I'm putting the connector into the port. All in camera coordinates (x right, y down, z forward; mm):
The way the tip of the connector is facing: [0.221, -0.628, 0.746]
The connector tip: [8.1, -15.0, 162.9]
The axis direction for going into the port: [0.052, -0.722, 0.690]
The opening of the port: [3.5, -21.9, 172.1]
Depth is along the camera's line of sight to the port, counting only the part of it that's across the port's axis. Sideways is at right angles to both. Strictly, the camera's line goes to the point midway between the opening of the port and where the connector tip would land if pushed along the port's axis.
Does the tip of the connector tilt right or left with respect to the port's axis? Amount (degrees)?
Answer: Right, 10°
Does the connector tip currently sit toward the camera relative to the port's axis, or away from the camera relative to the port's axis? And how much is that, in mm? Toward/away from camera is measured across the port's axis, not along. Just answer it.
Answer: Toward, 2 mm
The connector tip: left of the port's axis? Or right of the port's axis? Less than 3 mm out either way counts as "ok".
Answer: Right
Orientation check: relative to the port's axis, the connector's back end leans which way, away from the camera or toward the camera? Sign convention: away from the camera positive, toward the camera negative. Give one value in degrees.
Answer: -6
